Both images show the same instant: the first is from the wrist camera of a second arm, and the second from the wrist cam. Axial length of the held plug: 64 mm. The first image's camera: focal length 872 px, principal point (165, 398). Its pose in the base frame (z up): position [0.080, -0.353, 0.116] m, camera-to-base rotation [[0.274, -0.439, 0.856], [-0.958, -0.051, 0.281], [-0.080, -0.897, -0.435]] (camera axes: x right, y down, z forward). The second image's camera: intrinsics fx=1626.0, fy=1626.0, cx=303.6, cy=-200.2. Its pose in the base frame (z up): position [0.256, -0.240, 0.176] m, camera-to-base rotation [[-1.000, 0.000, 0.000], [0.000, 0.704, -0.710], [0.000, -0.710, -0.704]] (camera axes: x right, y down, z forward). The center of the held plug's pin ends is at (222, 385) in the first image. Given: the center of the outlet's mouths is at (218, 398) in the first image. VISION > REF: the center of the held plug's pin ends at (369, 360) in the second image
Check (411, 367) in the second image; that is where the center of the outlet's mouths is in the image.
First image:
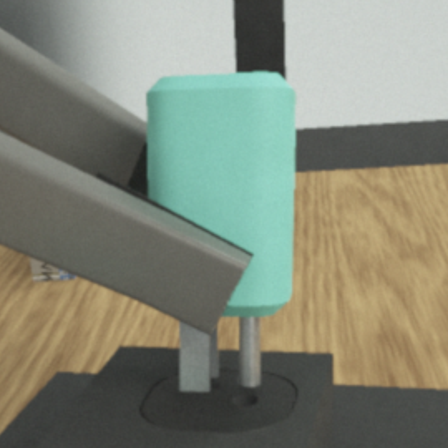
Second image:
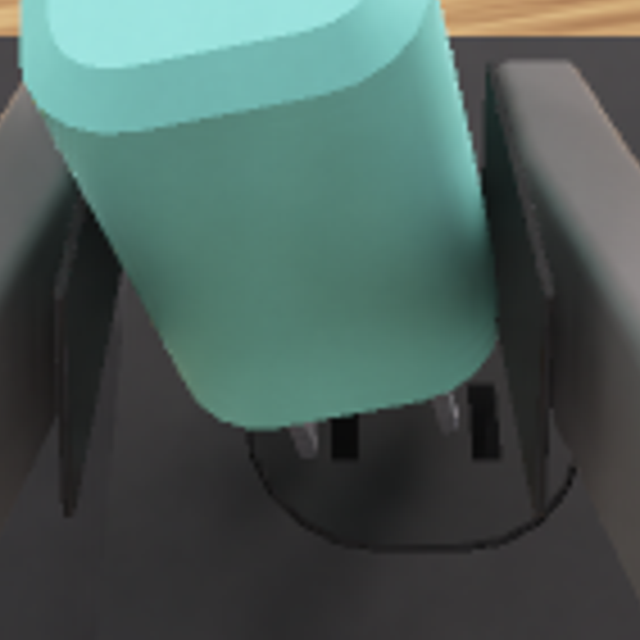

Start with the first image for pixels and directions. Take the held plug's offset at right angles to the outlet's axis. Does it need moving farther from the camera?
No.
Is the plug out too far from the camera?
Yes
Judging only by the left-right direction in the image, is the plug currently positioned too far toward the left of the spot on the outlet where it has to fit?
No
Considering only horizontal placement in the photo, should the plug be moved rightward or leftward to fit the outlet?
It should be moved leftward.
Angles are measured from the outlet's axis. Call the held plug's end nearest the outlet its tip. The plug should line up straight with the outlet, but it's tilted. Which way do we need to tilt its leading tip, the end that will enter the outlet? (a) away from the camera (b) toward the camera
a
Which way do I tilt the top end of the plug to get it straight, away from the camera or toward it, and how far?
Toward the camera, 11 degrees
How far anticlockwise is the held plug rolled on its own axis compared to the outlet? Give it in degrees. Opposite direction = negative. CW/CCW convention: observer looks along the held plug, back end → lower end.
6
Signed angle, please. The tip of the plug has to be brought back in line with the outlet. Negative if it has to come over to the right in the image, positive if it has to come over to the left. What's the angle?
-3°
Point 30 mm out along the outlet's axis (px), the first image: (211, 266)
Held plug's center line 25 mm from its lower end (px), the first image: (222, 271)
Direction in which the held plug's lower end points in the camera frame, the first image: [0.02, 0.97, 0.26]
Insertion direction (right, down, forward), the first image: [0.08, 0.90, 0.43]
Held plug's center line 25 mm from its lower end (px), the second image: (318, 218)
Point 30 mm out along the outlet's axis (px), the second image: (429, 194)
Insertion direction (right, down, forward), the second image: [0.00, 0.71, 0.70]
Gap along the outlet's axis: 1.4 mm
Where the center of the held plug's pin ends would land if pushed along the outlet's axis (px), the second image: (369, 367)
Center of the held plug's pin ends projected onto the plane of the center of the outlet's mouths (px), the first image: (223, 391)
